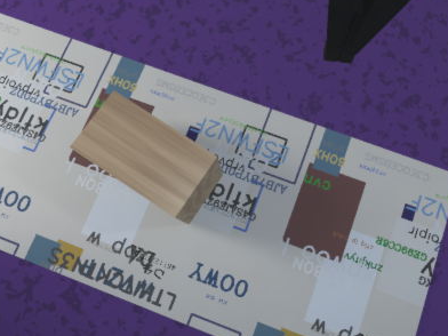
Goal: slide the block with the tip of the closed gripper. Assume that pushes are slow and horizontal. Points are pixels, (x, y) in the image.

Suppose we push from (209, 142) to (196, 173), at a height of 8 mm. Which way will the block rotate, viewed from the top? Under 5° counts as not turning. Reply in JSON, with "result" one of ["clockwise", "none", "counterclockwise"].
{"result": "clockwise"}
